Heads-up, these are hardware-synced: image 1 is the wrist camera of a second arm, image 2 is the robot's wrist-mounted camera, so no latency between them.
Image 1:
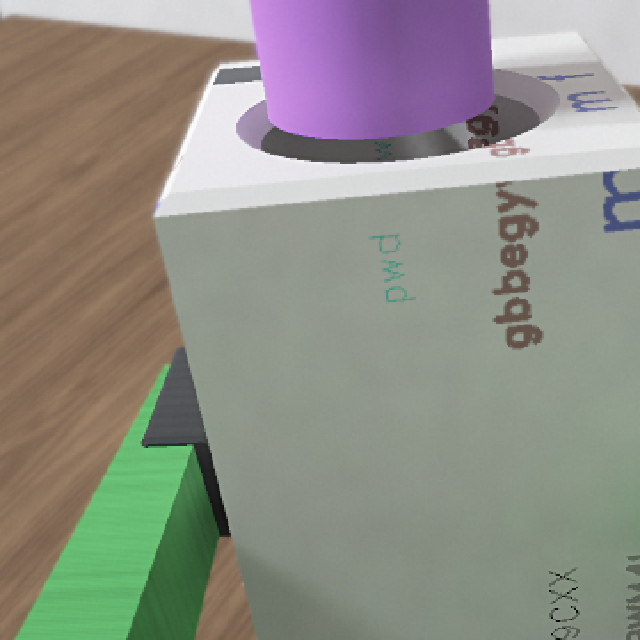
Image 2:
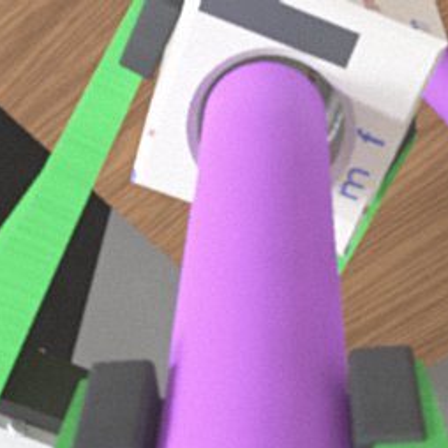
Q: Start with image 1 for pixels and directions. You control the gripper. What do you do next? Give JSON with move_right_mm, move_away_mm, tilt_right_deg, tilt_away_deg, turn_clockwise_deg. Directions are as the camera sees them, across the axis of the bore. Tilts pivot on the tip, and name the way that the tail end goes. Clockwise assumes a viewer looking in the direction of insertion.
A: {"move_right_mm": 1.5, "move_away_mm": -1.4, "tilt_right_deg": 0, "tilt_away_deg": 0, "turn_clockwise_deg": 0}
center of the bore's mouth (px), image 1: (398, 108)
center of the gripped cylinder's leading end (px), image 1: (382, 103)
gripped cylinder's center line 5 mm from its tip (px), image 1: (376, 50)
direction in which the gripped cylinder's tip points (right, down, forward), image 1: [0.06, 0.84, 0.53]
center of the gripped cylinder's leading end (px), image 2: (265, 123)
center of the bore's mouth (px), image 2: (271, 132)
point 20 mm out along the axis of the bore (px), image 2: (269, 181)
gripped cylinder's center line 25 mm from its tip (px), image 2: (263, 185)
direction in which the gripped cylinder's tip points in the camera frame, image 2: [-0.01, -0.62, 0.79]
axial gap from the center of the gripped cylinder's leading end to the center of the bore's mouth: 0.2 mm
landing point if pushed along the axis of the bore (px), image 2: (265, 122)
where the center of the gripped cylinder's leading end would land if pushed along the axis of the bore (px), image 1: (382, 106)
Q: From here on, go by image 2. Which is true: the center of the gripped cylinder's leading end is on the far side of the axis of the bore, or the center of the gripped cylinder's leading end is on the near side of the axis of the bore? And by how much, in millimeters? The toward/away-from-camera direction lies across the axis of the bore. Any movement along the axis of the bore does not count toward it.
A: near side, 1.8 mm
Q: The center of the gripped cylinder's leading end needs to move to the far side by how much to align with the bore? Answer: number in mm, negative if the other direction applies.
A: 1.8
